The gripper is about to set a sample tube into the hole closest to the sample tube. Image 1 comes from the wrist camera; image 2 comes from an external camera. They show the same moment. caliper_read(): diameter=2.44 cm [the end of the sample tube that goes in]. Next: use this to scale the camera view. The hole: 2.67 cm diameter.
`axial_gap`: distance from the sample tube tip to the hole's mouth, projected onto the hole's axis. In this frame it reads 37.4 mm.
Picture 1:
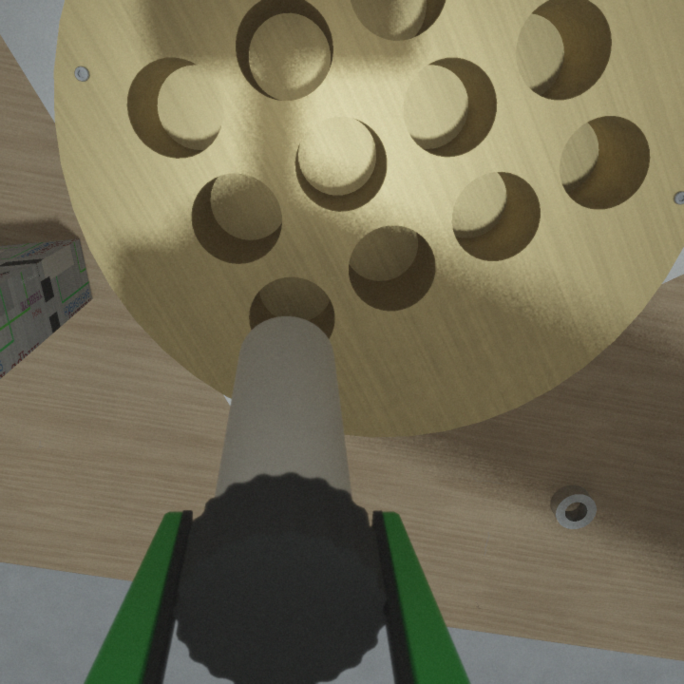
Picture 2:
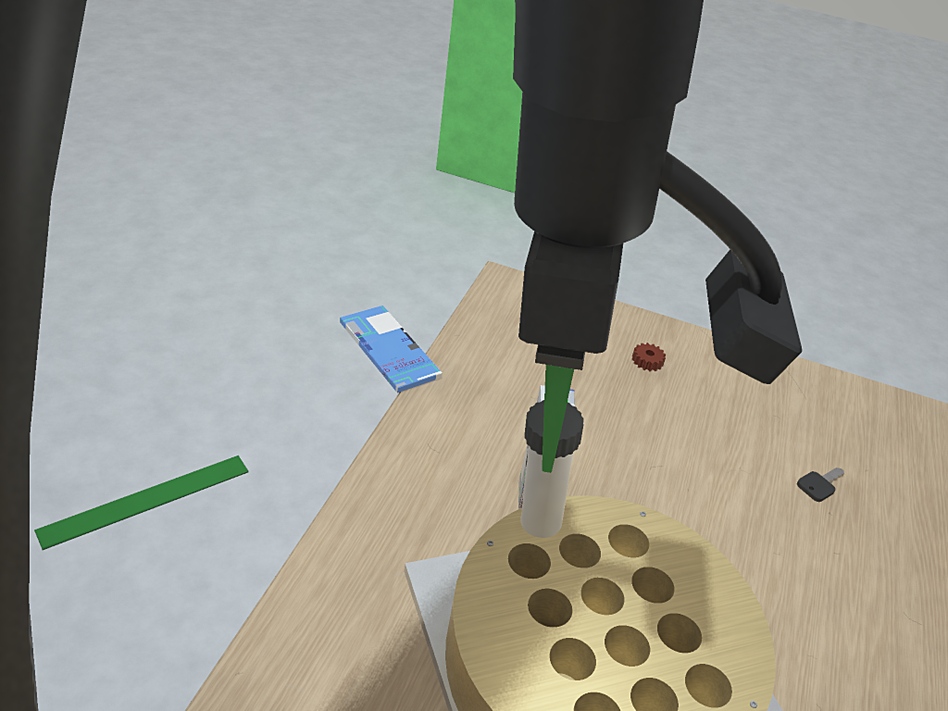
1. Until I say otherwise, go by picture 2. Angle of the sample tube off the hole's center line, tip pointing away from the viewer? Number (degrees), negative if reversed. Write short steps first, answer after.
Tip at (541, 522)
30 mm back along its center line: (545, 488)
If it were straight, that would be at (550, 488)
The difference has a component of 1.5 px toward the viewer
At about 1.29 px/mm, that's 1.5 / 1.29 = 1.2 mm
Its tail end leans asin(1.2 / 30) = 2° that way, so its tip points away from the viewer
Final answer: 2

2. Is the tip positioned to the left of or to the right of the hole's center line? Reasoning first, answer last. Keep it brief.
Tip at (541, 522), hole at (529, 560)
Gap along the axis ≈ 37.4 mm
Pushed straight in, it lands at (530, 561)
Its miss has a component of 1.5 px to the right
Scale that way ≈ 1.63 px/mm
Offset = 1.5 / 1.63 = 0.9 mm
Final answer: right

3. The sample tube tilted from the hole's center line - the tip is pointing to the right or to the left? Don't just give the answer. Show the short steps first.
Tip at (541, 522)
30 mm back along its center line: (545, 488)
If it were straight, that would be at (550, 488)
The difference has a component of 4.2 px to the left
At about 1.77 px/mm, that's 4.2 / 1.77 = 2.4 mm
Its tail end leans asin(2.4 / 30) = 5° that way, so its tip points to the right
Final answer: right
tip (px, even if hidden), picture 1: (286, 358)
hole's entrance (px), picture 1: (292, 318)
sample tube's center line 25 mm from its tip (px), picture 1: (285, 406)
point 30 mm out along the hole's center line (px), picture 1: (288, 352)
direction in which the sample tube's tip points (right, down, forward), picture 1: [-0.06, -0.41, 0.91]
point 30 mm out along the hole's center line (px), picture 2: (537, 529)
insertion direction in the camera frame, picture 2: [-0.13, 0.76, 0.64]
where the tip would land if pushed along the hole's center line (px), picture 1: (291, 316)

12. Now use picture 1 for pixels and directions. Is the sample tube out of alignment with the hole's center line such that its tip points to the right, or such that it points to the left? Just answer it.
left
